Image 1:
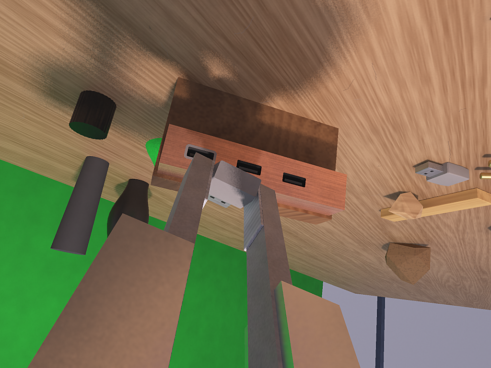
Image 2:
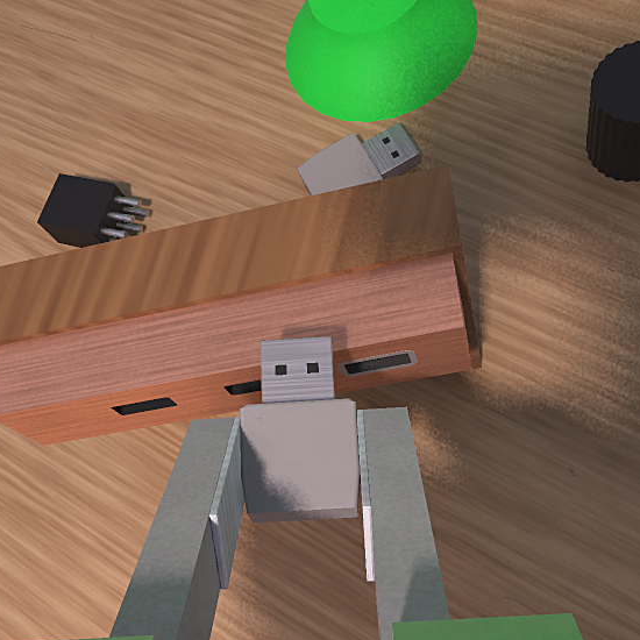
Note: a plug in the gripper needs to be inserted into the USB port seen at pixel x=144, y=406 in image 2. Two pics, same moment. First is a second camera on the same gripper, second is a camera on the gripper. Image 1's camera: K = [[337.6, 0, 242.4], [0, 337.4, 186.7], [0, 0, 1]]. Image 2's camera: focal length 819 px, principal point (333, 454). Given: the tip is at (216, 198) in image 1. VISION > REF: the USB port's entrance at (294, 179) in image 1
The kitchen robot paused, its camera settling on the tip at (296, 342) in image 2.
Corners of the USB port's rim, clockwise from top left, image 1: (283, 172), (306, 178), (305, 187), (282, 181)
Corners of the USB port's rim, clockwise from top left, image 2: (110, 407), (168, 396), (178, 405), (121, 415)
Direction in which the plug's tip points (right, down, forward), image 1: [-0.35, 0.28, 0.90]
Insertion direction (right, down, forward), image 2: [-0.09, -0.95, 0.31]
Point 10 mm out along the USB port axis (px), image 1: (303, 173)

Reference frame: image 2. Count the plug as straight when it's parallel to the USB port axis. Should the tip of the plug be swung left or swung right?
It should be swung left.

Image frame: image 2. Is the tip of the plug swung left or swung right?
It's swung right.

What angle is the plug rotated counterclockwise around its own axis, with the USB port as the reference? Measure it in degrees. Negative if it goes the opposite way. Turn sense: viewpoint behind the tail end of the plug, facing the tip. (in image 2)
-11

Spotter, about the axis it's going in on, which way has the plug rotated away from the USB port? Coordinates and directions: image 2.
Clockwise
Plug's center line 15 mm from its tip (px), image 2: (300, 426)
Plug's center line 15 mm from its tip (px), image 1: (226, 189)

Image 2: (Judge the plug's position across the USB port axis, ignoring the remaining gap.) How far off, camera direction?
31 mm too close to the camera.

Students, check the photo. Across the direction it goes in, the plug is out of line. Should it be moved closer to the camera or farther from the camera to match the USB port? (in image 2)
Farther
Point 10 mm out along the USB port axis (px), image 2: (145, 453)
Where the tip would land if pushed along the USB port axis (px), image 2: (295, 330)

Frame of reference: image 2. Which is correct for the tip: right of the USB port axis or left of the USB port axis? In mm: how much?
28 mm right

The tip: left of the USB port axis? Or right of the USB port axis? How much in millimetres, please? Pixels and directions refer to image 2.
28 mm right
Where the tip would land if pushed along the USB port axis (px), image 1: (214, 199)

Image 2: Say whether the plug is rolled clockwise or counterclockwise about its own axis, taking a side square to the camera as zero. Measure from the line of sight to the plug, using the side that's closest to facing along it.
Counterclockwise

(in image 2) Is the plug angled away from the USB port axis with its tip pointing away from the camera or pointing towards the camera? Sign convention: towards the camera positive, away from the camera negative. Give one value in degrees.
2

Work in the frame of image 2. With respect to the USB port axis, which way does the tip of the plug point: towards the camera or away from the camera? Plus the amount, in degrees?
2° towards

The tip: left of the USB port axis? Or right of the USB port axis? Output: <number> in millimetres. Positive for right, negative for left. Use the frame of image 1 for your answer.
-40

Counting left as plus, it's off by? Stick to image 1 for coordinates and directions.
40 mm
